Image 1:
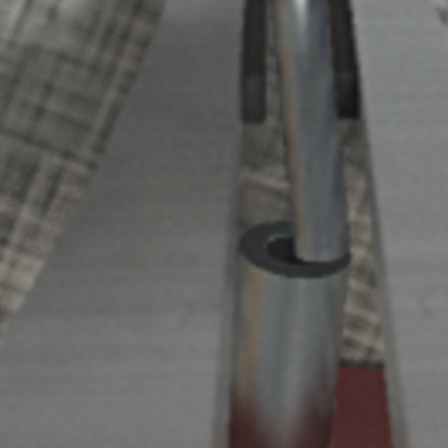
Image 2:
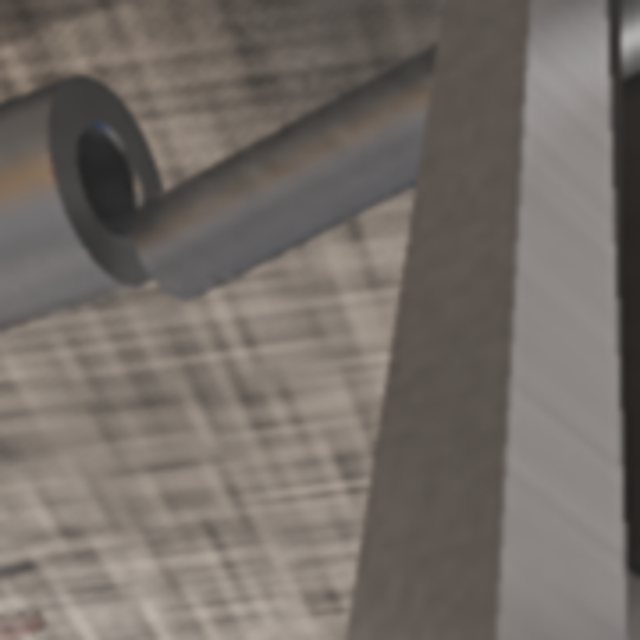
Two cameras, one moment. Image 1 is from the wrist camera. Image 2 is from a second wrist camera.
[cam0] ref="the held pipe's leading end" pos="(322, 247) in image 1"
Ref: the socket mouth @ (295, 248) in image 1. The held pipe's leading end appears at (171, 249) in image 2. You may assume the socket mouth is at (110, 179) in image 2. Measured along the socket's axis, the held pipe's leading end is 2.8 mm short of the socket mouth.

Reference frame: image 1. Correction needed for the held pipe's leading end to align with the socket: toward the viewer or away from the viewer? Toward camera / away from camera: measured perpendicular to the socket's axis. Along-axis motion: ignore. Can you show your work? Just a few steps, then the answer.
Image 1: tip at (322, 247), socket at (295, 248)
Image 2: tip at (171, 249), socket at (110, 179)
Let g be the gap along the axis, d the offset away from image 1's camera, and s the offset to the right in image 1
s ≈ 3.2 mm
In image 1 it looks 0.5 mm out along the axis: 0.89 g + 0.46 d = 0.5
In image 2 it looks 5.2 mm across the axis (down is positive): -0.69 d + 0.73 s = 5.2
Solving: g = 2.7 mm, d = -4.2 mm
Final answer: away

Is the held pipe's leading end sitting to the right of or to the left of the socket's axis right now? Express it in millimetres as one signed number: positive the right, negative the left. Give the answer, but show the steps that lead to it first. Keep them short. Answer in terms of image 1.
Tip at (322, 247), socket at (295, 248)
Gap along the axis ≈ 2.8 mm
Pushed straight in, it lands at (319, 270)
Its miss has a component of 27.1 px to the right
Scale that way ≈ 8.51 px/mm
Offset = 27.1 / 8.51 = 3.2 mm
Final answer: 3.2
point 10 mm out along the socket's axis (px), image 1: (303, 168)
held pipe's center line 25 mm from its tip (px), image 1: (303, 37)
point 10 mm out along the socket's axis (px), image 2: (254, 130)
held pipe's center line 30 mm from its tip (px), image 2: (575, 36)
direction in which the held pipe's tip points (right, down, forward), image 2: [-0.82, 0.44, 0.37]
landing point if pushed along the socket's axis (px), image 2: (131, 263)

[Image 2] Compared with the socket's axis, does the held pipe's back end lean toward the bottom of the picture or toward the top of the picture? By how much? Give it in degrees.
up, 8 degrees

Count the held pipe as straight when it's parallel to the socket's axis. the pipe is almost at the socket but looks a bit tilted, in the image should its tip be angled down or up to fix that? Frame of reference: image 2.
its tip should be angled up.
